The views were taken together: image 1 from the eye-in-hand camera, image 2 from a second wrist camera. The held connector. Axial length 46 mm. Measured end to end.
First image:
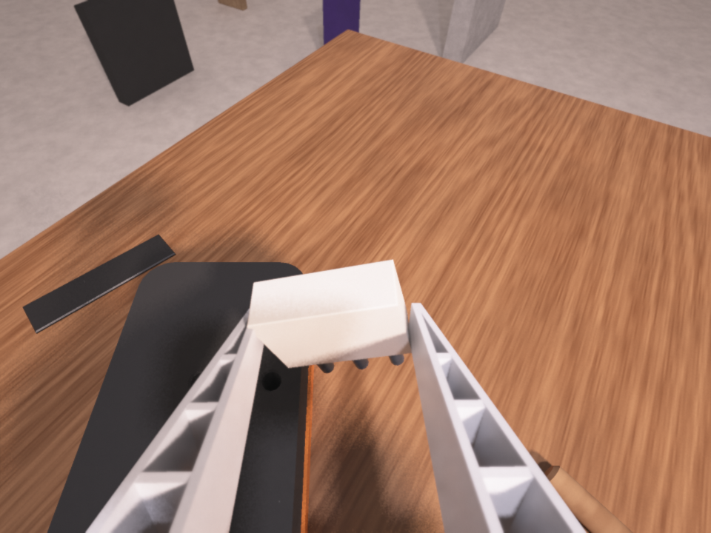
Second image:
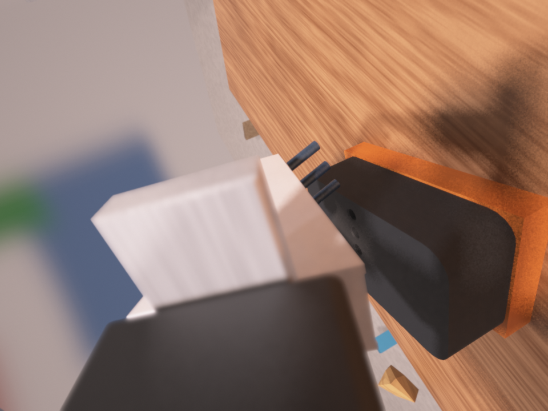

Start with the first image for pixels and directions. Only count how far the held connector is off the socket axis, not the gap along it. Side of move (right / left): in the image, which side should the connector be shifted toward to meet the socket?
Left
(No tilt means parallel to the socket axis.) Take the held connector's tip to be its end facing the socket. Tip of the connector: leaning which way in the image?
Right
